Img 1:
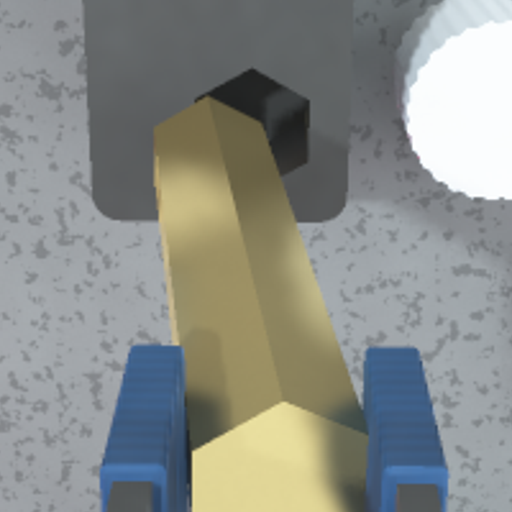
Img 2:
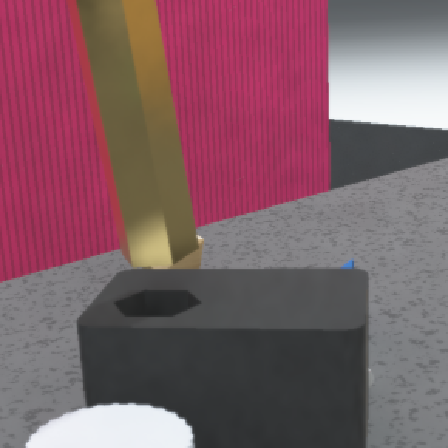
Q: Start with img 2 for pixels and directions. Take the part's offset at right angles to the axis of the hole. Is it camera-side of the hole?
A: No.
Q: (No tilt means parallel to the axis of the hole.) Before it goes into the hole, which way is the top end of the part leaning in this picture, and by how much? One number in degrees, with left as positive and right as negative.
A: 6°
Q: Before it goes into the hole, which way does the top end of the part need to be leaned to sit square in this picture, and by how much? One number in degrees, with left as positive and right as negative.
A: -6°
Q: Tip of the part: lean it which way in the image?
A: Left
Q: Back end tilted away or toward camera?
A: toward
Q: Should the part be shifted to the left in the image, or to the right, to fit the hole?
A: It should be shifted to the left.
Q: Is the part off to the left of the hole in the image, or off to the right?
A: It's off to the right.
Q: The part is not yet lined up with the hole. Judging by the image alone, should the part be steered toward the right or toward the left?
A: Toward the left
